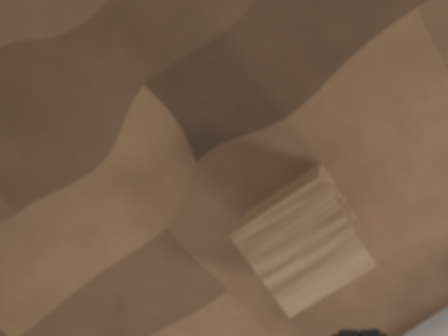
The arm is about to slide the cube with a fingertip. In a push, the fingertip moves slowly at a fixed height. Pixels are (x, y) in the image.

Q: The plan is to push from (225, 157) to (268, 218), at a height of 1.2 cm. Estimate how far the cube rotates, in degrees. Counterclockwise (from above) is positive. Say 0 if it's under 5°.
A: 6
